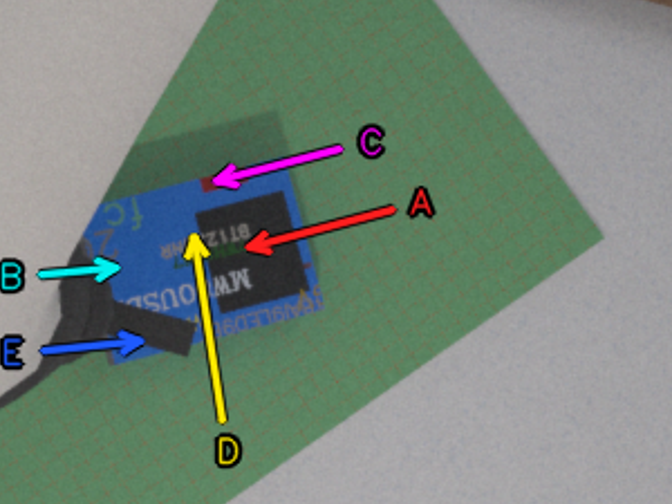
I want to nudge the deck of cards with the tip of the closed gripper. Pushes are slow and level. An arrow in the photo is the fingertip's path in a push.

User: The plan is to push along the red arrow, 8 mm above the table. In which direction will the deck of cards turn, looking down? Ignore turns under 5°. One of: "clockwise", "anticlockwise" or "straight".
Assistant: straight
